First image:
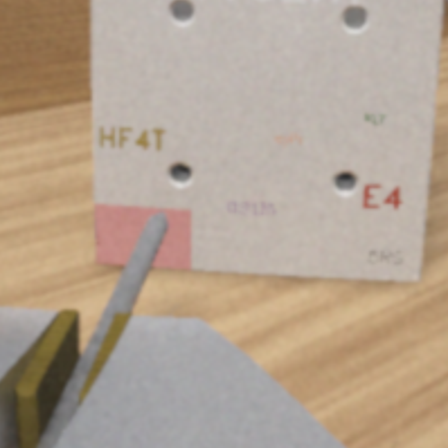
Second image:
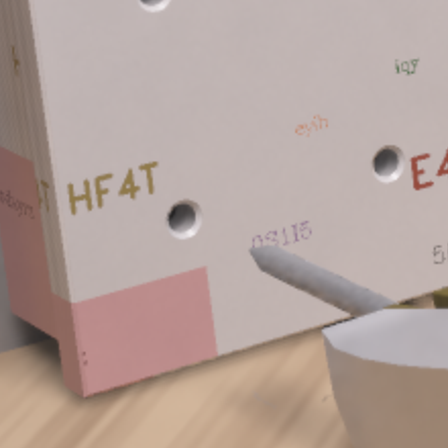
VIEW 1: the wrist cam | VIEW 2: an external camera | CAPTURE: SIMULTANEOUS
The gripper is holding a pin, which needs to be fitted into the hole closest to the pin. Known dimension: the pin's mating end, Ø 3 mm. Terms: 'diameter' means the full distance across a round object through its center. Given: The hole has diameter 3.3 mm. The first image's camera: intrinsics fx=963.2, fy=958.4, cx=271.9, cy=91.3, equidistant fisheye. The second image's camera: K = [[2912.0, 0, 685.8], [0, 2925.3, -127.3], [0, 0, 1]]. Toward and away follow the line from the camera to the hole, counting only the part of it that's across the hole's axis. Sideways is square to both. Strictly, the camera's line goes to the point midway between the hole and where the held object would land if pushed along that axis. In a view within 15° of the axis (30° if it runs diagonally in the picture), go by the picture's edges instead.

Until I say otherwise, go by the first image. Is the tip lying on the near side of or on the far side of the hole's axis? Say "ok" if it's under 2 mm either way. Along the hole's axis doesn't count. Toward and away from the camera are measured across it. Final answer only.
ok
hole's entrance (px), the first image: (180, 174)
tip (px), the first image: (163, 212)
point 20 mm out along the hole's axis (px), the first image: (158, 221)
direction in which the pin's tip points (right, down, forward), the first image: [0.06, -0.25, 0.97]
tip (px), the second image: (250, 250)
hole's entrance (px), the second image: (184, 219)
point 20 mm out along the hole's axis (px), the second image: (264, 256)
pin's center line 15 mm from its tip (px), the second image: (315, 280)
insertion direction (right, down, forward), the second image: [-0.57, -0.10, 0.82]
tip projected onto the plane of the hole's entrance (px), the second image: (184, 219)
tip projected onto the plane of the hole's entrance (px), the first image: (180, 174)
